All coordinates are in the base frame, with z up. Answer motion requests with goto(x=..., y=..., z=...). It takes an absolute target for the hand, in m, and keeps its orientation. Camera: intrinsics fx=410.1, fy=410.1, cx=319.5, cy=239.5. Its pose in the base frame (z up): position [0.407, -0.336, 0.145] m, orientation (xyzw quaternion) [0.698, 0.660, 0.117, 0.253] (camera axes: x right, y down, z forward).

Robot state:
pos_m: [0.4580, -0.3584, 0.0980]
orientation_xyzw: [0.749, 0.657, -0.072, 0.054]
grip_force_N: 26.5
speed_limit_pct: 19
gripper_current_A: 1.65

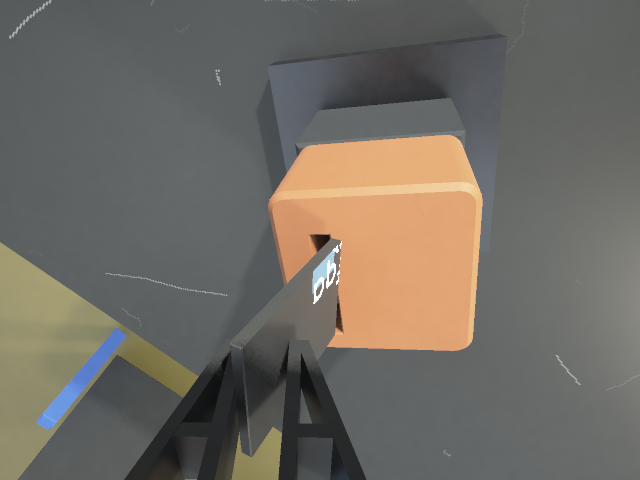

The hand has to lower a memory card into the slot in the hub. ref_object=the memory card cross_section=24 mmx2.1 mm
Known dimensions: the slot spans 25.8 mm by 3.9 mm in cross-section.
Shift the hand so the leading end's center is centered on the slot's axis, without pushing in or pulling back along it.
goto(x=0.4593, y=-0.3602, z=0.0980)
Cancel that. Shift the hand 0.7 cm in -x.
goto(x=0.4510, y=-0.3584, z=0.0980)
